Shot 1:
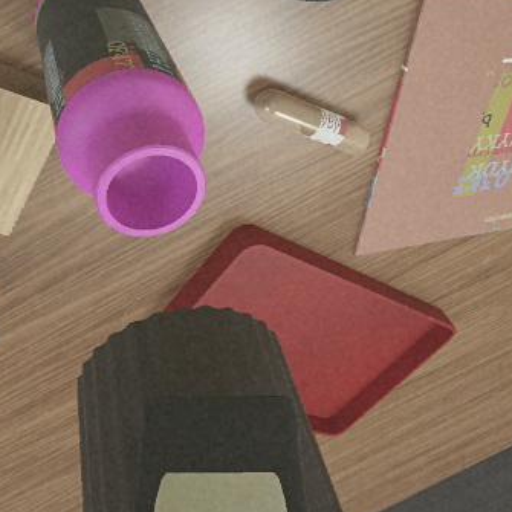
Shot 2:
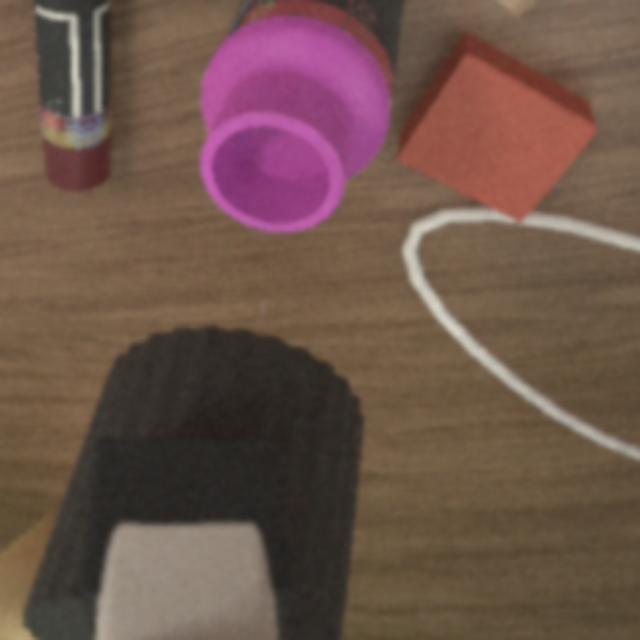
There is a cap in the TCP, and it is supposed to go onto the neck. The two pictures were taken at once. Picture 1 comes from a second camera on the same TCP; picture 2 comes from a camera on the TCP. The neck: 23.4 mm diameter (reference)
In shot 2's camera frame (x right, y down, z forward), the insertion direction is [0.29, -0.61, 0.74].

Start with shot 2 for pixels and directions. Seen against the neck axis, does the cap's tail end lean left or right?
right

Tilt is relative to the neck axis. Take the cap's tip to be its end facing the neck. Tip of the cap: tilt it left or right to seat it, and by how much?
Right by 4.4°
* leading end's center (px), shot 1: [182, 376]
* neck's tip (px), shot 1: [152, 194]
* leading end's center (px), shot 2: [232, 413]
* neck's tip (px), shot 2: [270, 176]
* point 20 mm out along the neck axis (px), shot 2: [240, 262]
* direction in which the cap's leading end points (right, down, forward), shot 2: [0.21, -0.62, 0.75]
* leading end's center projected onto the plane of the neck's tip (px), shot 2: [302, 184]
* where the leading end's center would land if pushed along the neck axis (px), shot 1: [127, 197]
